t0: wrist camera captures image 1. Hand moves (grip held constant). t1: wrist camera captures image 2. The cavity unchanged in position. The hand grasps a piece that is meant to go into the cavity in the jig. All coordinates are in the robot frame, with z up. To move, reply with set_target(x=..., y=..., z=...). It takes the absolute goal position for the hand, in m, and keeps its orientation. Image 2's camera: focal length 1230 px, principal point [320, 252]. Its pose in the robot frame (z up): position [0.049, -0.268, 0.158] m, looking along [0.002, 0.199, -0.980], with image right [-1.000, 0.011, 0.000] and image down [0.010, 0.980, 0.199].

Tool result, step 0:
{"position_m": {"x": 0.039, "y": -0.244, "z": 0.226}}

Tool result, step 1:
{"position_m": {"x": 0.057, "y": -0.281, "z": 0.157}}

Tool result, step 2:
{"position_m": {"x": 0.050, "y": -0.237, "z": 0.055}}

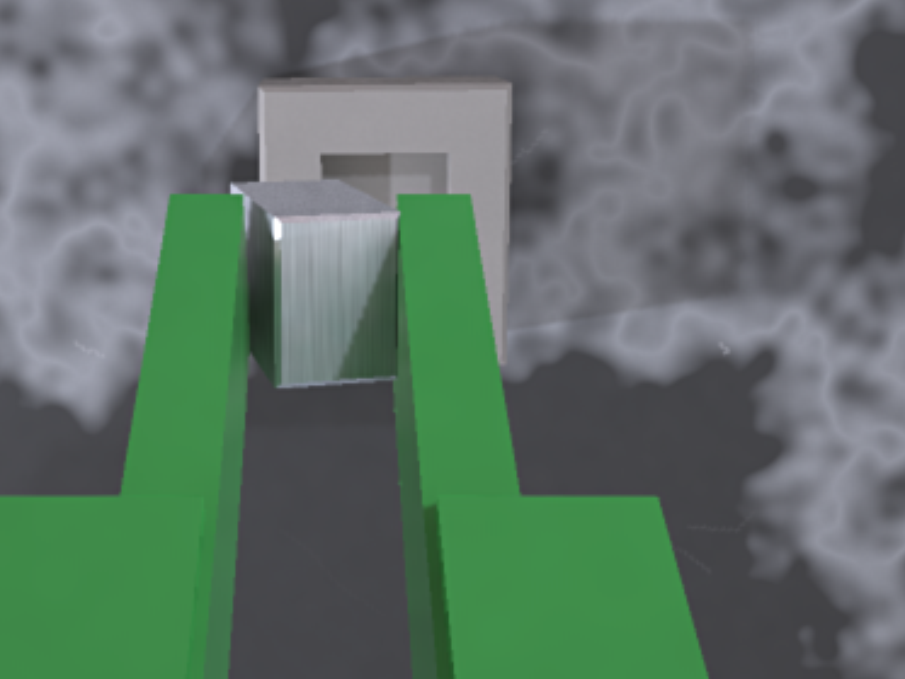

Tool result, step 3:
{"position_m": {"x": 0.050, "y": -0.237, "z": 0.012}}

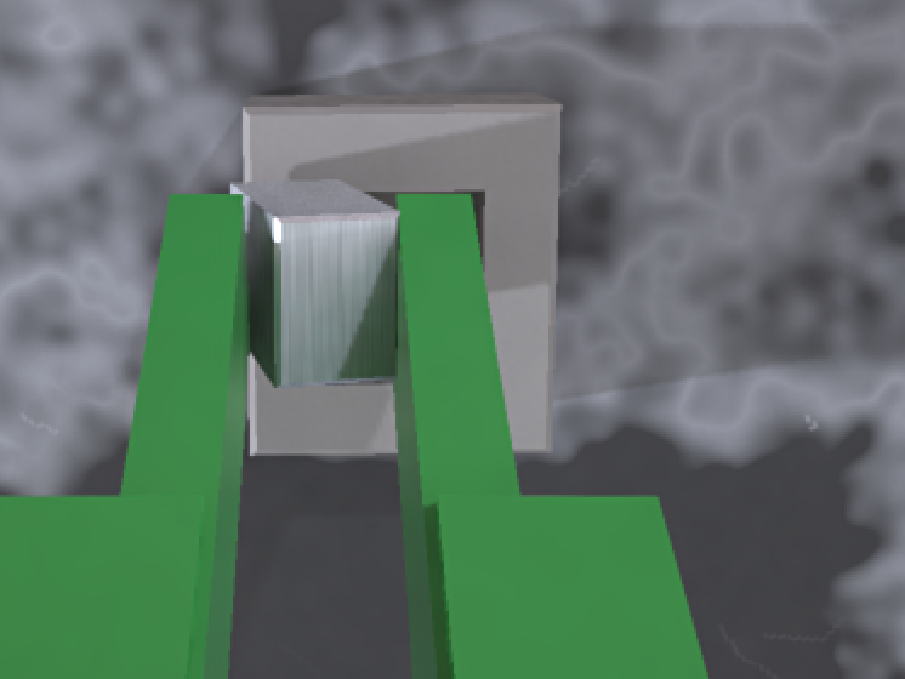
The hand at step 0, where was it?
{"x": 0.039, "y": -0.244, "z": 0.226}
